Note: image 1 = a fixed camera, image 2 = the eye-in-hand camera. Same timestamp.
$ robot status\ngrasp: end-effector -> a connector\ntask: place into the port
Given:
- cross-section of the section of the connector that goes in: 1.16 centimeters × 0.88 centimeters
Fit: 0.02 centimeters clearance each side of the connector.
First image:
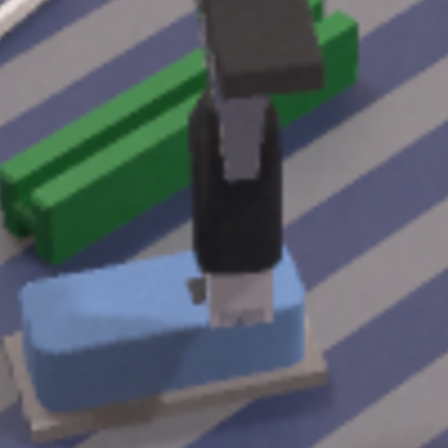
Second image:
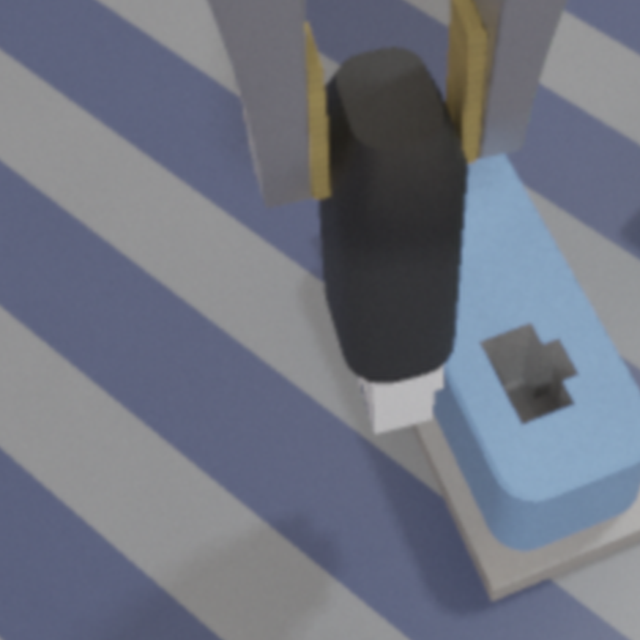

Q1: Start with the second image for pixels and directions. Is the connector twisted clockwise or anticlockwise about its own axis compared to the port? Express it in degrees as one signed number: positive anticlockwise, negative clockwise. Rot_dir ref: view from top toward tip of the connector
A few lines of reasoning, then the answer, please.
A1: Across its tip, its midline runs from (351, 391) to (426, 372)
Matched to the port, that would run from (352, 395) to (424, 368)
So it's rolled about 7° clockwise
So: -7
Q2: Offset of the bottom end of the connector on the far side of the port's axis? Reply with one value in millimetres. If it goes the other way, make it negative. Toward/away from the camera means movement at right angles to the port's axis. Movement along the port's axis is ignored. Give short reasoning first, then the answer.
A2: The second image: tip at (389, 382), port at (526, 372)
The first image: tip at (239, 313), port at (220, 286)
Let g be the gap along the axis, d the offset away from the second image's camera, and s the offset to the right in the second image
s ≈ -15.8 mm
In the second image it looks -3.7 mm out along the axis: 0.47 g + 0.88 d + 0.08 s = -3.7
In the first image it looks -5.1 mm out along the axis: 0.72 g + 0.18 d + 0.67 s = -5.1
Solving: g = 9.6 mm, d = -7.9 mm
So: -7.9
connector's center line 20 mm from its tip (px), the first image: (237, 233)
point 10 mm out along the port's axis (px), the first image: (218, 247)
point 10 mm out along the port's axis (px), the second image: (533, 332)
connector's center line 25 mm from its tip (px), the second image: (389, 266)
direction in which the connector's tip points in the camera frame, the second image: [0.00, 0.57, 0.82]
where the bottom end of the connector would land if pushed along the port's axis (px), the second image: (389, 418)
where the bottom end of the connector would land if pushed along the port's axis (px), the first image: (240, 349)
